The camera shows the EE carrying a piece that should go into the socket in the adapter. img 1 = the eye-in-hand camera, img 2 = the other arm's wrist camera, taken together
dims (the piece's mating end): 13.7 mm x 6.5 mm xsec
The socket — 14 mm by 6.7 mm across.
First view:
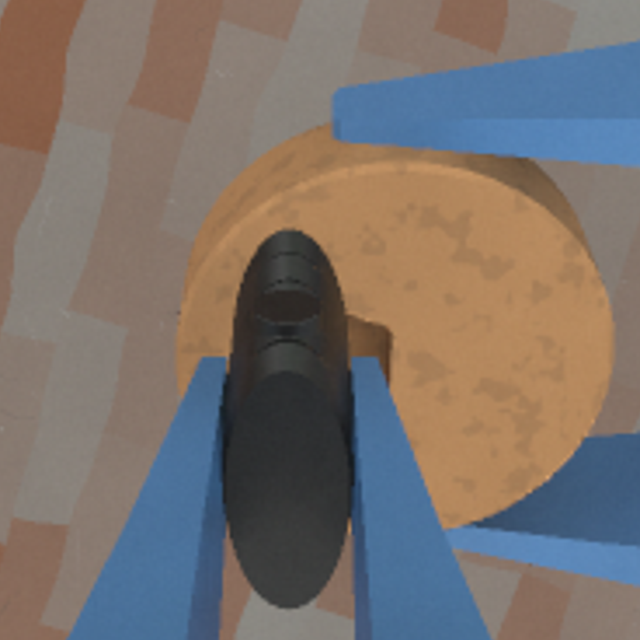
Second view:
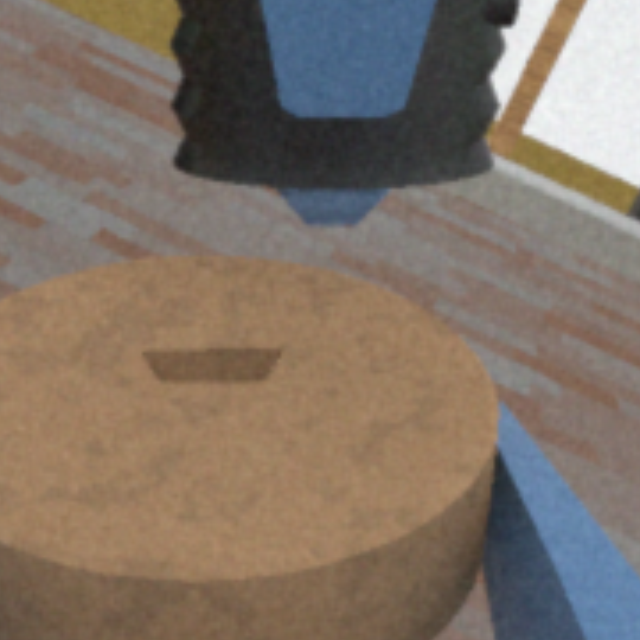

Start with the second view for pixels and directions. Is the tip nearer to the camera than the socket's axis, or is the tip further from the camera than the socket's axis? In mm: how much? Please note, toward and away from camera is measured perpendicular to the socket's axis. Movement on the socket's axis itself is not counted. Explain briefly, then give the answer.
The second view: tip at (331, 218), socket at (211, 363)
The first view: tip at (291, 327), socket at (364, 363)
Let g be the gap along the axis, d the offset away from the second view's camera, and s the offset to the right in the second view
s ≈ 11.7 mm
In the second view it looks 14.4 mm out along the axis: 0.86 g + 0.51 d - 0.03 s = 14.4
In the first view it looks -8.3 mm across the axis (right is positive): -0.99 d + 0.11 s = -8.3
Solving: g = 11.4 mm, d = 9.7 mm
=> Further, 9.7 mm
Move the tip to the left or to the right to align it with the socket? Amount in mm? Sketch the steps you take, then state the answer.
Tip at (331, 218), socket at (211, 363)
Gap along the axis ≈ 11.3 mm
Pushed straight in, it lands at (327, 317)
Its miss has a component of 115.0 px to the right
Scale that way ≈ 9.8 px/mm
Offset = 115.0 / 9.8 = 11.7 mm
=> Left, 11.7 mm
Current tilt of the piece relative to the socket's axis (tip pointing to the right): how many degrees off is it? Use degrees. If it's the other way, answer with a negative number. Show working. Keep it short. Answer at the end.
Tip at (331, 218)
10 mm back along its center line: (335, 123)
If it were straight, that would be at (335, 123)
The difference has a component of 0.0 px to the right
At about 10.36 px/mm, that's 0.0 / 10.36 = 0.0 mm
Its back end leans asin(0.0 / 10) = 0° that way
=> 0
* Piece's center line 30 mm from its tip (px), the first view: (287, 482)
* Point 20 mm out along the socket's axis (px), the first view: (370, 454)
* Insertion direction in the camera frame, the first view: [-0.01, -0.54, 0.84]
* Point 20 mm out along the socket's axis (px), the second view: (209, 175)
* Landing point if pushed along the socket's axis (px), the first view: (292, 280)
